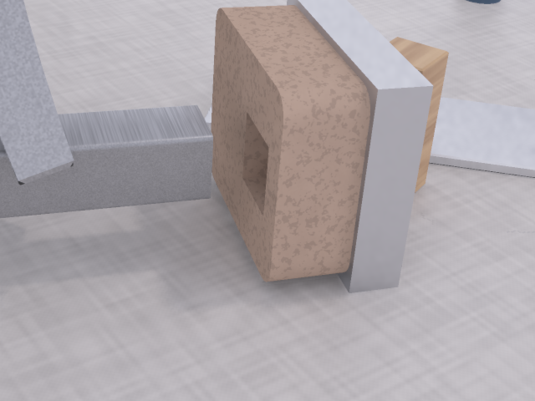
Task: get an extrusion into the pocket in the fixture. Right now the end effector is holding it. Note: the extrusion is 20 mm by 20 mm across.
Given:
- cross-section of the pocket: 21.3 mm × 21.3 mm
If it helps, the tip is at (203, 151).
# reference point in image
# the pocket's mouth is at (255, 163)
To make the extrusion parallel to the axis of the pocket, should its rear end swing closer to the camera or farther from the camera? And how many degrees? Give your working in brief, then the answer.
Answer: If it were straight, the extrusion would be seen about 77° from end-on
It's seen about 77° from end-on
Its rear end leans 77 - 77 = 0°
Answer: 0°
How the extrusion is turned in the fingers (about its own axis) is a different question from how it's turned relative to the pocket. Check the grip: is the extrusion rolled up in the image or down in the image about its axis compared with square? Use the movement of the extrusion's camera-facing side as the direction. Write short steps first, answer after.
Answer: Across its tip, its midline runs from (202, 182) to (204, 119)
Square in the fingers, that would run from (206, 187) to (200, 115)
So it's rolled about 30° down in the image
Answer: down
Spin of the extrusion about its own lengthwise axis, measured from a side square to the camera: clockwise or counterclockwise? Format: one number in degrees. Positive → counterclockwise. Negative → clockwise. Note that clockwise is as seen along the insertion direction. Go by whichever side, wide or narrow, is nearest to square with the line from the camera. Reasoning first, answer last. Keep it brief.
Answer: Across its tip, its midline runs from (202, 182) to (204, 119)
Square to the camera, that would run from (206, 187) to (200, 115)
So it's rolled about 30° clockwise
Answer: -30
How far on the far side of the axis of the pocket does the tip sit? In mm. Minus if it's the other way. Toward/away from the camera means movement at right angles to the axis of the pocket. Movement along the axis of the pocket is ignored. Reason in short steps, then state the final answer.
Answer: Tip at (203, 151), pocket at (255, 163)
Gap along the axis ≈ 12.4 mm
Pushed straight in, it lands at (246, 147)
Its miss has a component of 7.3 px farther from the camera
Scale that way ≈ 0.96 px/mm
Offset = 7.3 / 0.96 = 7.6 mm
Answer: 7.6
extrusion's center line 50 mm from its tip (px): (18, 166)
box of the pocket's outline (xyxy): [242, 111, 268, 216]
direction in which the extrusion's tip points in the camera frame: [0.96, -0.09, 0.28]
